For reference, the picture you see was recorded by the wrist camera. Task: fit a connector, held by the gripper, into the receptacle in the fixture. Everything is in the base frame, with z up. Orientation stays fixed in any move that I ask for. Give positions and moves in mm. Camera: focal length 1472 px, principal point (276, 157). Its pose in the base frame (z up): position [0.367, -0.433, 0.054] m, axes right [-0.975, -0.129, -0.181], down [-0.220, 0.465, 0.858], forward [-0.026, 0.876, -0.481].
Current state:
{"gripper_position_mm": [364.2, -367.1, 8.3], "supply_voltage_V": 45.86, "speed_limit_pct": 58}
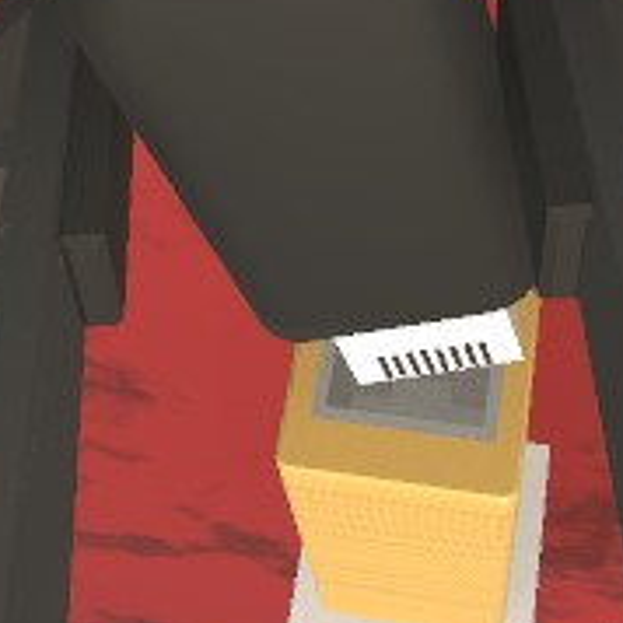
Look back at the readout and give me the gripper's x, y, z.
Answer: [364.2, -367.1, 8.3]
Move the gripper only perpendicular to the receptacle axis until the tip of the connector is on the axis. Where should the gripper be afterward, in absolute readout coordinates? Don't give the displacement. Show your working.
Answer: Now at [364.2, -367.1, 8.3]
Move by [2.1, 0.5, 0.0]
x: 364.2 + 2.1 = 366.3
y: -367.1 + 0.5 = -366.6
z: 8.3 + 0.0 = 8.3
So: [366.3, -366.6, 8.3]
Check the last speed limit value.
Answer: 58%
